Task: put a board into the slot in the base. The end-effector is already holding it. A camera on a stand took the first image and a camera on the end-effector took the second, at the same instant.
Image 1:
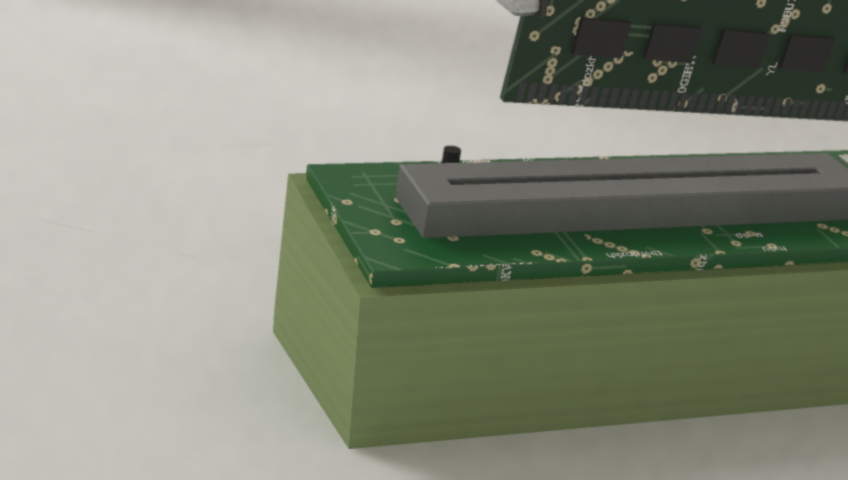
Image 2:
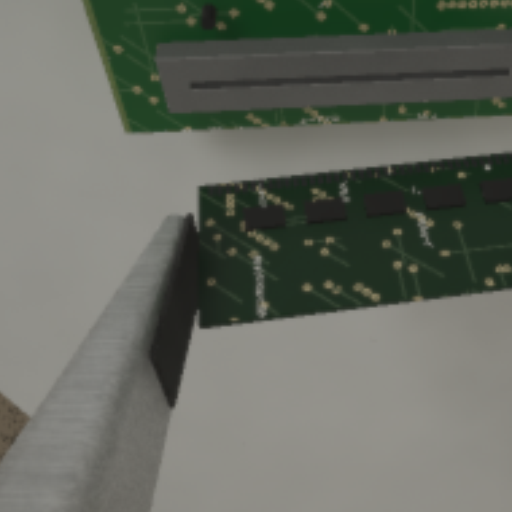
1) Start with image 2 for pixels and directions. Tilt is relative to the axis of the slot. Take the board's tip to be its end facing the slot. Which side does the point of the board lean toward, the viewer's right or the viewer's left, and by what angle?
The viewer's left, 4°
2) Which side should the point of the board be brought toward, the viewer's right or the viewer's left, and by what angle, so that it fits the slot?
The viewer's right, 4°
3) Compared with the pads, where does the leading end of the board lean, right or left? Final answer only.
Left
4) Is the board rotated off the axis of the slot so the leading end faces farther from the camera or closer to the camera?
Closer
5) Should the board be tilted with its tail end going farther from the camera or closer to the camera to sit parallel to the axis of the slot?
Closer
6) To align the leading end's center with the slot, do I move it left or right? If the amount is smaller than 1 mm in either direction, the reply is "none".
none
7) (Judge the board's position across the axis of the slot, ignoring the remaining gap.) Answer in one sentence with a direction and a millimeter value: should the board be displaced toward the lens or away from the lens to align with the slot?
It should be displaced 13 mm toward the lens.
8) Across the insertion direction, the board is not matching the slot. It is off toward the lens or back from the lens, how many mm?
Back from the lens, 13 mm.
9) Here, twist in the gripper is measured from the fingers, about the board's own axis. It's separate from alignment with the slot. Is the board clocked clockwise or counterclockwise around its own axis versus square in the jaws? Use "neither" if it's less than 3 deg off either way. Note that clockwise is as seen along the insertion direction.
neither
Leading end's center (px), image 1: [699, 111]
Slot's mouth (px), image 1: [642, 175]
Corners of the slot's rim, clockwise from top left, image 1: [454, 179], [811, 168], [816, 172], [458, 184]
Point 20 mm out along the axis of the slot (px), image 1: [663, 79]
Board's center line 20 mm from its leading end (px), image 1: [732, 8]
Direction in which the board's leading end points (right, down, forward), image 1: [-0.21, 0.86, 0.46]
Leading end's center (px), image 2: [362, 169]
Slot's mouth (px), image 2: [352, 79]
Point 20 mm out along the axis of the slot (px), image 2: [358, 131]
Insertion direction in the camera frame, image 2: [-0.09, -0.75, 0.66]
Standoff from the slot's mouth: 19 mm
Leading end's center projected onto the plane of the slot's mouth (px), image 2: [357, 120]
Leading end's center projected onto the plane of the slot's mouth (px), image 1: [677, 206]
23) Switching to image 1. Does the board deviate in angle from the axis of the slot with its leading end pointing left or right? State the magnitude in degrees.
Left, 5 deg
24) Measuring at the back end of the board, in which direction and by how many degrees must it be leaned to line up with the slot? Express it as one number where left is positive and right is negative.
+5°
